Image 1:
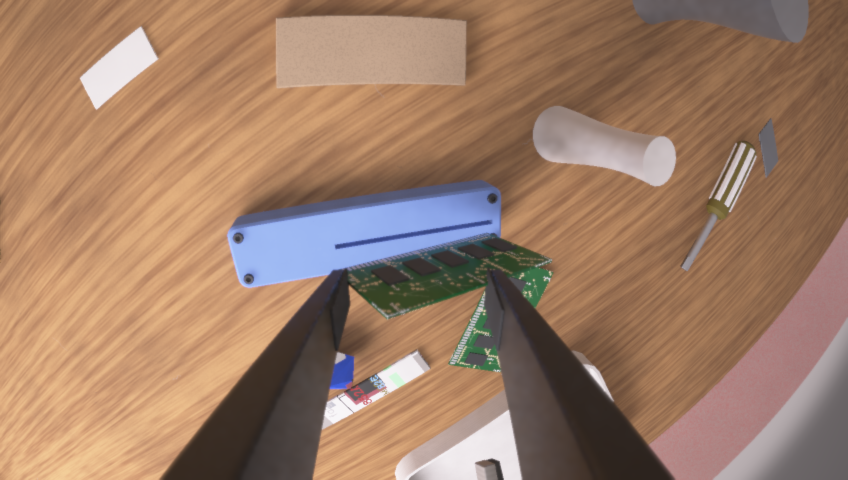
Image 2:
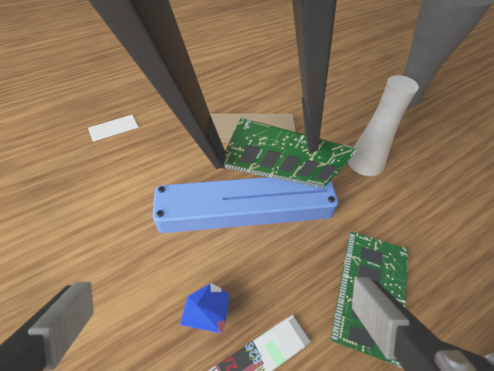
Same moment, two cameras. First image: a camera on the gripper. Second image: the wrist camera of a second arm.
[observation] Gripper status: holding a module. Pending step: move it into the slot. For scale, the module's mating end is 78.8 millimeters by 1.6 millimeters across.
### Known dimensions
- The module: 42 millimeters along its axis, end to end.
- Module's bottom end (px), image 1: x=419, y=250
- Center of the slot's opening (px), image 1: x=416, y=233
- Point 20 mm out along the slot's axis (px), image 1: x=427, y=249
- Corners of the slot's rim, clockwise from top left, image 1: x=336, y=244, x=490, y=219, x=490, y=224, x=337, y=249
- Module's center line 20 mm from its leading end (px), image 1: x=447, y=265
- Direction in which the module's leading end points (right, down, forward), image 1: [-0.55, -0.29, 0.79]
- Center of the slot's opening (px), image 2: x=276, y=194
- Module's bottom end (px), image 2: x=273, y=177
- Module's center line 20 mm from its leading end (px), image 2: x=286, y=158
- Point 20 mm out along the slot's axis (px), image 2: x=279, y=177
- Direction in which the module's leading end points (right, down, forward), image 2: [-0.35, 0.60, 0.72]
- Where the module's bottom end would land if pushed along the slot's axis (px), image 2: x=271, y=195
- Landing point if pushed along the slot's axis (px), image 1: x=409, y=235
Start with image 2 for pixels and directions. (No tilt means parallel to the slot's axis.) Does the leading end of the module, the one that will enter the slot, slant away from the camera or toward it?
toward
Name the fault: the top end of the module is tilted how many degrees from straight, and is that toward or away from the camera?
6 degrees away from the camera
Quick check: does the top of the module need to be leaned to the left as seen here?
Yes.
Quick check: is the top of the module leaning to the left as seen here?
No.
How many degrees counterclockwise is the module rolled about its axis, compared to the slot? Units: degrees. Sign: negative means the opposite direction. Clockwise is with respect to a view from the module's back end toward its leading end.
-4
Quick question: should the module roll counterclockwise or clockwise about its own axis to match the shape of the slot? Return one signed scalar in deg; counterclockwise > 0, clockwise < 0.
4
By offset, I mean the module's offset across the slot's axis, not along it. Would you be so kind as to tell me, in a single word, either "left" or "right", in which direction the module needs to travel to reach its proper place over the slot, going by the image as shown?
right
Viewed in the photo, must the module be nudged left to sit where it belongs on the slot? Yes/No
No
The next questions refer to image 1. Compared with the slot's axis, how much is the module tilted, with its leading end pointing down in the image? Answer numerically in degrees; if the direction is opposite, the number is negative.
1
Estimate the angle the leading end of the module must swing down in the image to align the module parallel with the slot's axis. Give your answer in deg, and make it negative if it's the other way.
-1
